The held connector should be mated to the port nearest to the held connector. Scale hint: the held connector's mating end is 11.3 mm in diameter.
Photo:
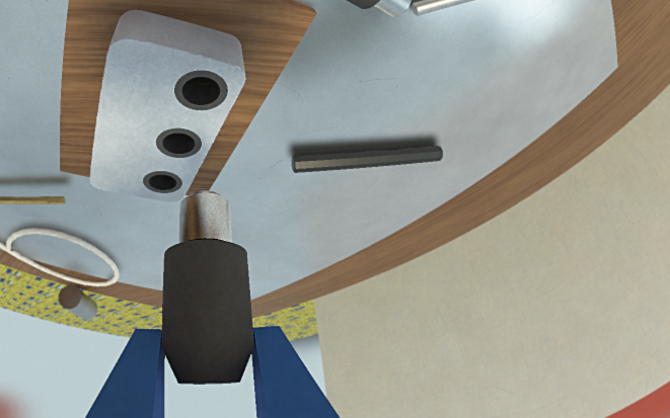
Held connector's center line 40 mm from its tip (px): x=209, y=381
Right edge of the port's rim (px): x=220, y=91
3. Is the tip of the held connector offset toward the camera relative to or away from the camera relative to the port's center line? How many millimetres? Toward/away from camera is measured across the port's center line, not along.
Toward, 4.1 mm
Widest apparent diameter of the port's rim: 38 px
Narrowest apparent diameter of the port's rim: 28 px
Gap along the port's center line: 41.9 mm
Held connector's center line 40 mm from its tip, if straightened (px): x=209, y=381
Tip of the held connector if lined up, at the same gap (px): x=201, y=208
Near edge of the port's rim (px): x=201, y=76
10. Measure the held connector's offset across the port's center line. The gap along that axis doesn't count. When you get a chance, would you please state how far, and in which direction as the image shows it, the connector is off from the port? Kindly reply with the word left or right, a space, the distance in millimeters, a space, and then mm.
right 0.8 mm
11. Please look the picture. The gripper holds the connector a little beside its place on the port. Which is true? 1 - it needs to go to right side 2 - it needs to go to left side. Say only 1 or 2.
2
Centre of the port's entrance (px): x=201, y=91
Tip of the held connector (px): x=204, y=199
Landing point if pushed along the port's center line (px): x=203, y=81
